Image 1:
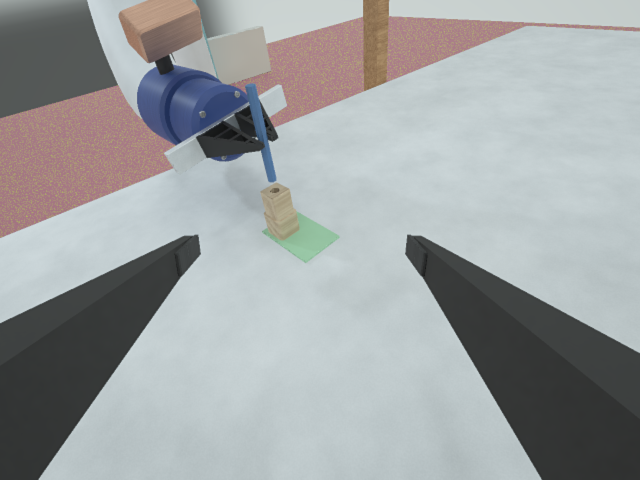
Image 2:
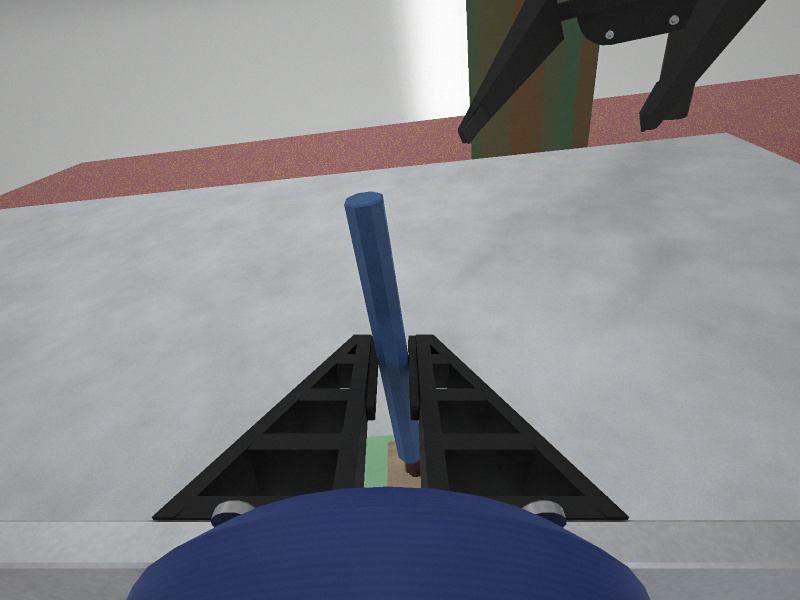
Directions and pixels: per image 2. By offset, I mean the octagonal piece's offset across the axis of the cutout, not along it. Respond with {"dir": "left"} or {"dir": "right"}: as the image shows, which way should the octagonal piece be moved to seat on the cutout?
{"dir": "right"}

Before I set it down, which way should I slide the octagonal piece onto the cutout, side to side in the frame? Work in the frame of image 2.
Right

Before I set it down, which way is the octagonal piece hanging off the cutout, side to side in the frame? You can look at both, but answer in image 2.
Left

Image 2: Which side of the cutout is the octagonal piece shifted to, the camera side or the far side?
The camera side, 1.8 mm.

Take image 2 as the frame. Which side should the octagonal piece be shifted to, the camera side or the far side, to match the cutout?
The far side, 1.8 mm.

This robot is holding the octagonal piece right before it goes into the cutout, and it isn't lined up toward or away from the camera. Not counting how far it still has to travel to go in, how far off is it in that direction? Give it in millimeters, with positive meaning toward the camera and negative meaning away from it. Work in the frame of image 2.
+1.8 mm
